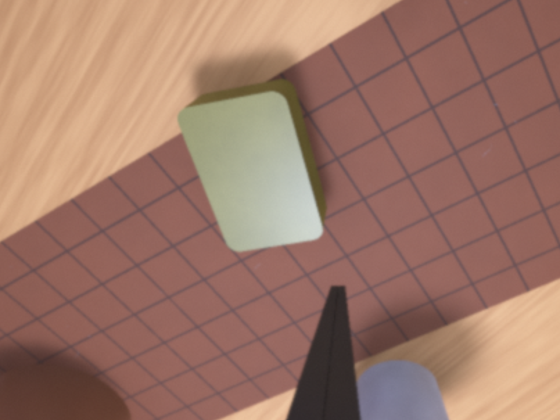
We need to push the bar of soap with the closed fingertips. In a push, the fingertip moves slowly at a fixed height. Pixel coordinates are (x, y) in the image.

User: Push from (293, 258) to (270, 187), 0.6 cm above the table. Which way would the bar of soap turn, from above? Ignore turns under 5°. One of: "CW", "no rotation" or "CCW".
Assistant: no rotation
